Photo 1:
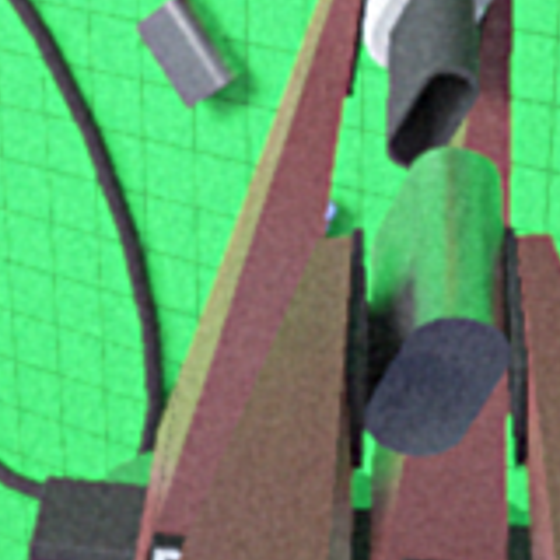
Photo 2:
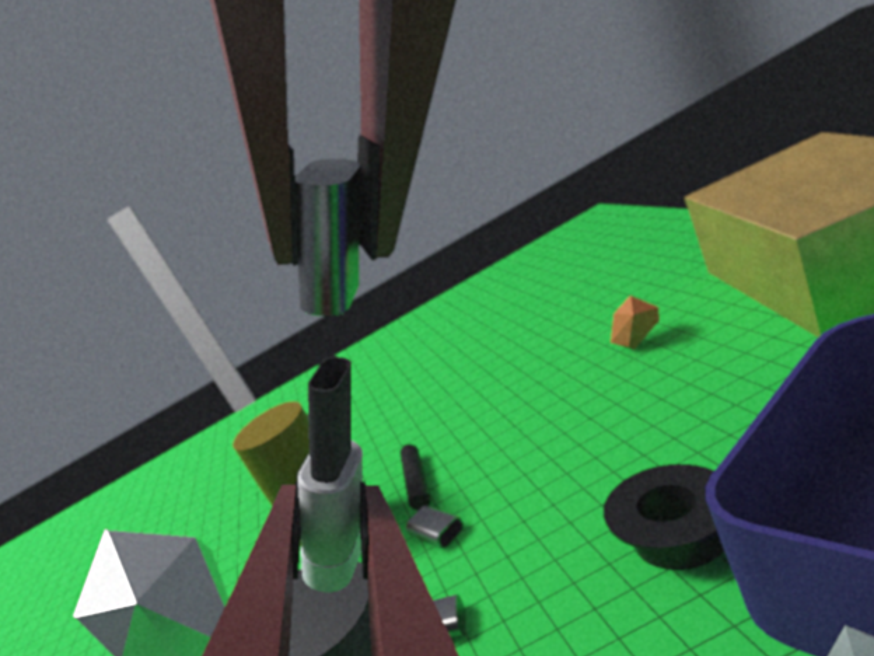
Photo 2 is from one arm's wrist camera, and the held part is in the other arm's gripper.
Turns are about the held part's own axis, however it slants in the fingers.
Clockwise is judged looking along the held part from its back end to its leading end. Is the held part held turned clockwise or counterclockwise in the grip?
clockwise

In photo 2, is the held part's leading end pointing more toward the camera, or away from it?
away

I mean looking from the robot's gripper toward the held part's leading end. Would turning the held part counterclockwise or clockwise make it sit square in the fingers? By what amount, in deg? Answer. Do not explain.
counterclockwise, 24.0°
